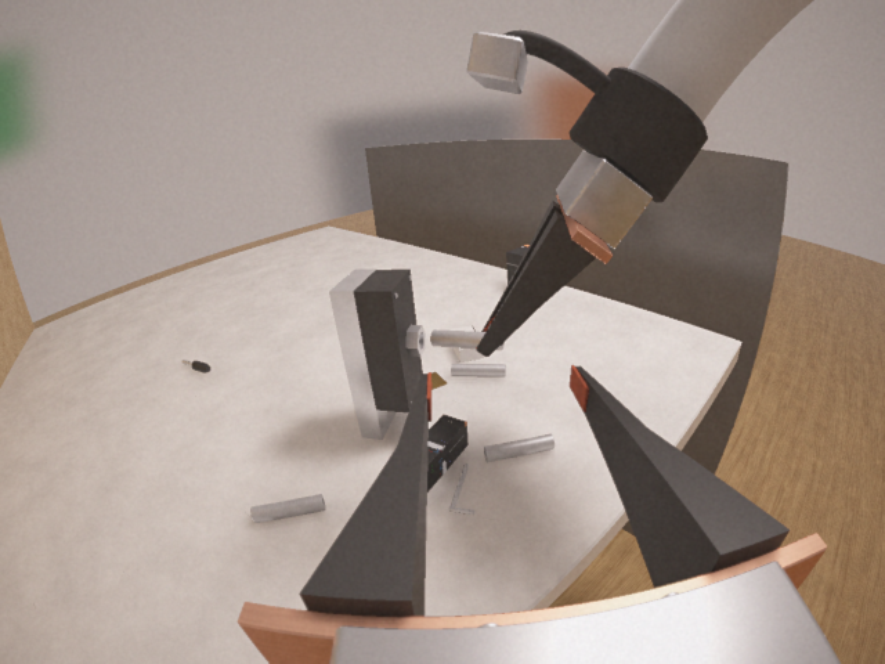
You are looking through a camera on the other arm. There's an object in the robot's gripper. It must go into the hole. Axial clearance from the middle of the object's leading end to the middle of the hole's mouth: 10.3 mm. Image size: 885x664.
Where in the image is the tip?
(434, 337)

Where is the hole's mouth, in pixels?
(421, 340)

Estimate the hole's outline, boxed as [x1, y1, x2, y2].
[419, 332, 424, 349]

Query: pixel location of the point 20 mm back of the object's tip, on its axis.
(457, 339)

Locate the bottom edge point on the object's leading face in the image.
(434, 346)

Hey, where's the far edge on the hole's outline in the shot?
(424, 340)

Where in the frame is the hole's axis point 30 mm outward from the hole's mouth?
(459, 341)

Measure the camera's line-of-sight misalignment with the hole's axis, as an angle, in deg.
74.0

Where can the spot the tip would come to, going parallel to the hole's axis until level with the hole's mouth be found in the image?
(421, 337)

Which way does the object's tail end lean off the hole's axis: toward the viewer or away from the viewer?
toward

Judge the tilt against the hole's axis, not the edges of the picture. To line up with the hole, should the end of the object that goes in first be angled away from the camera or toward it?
toward

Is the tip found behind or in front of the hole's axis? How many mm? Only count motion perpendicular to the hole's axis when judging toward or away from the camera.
Can't tell exactly from this view: somewhere between 4 mm in front and 13 mm behind. I'd look again from closer, or from another side.
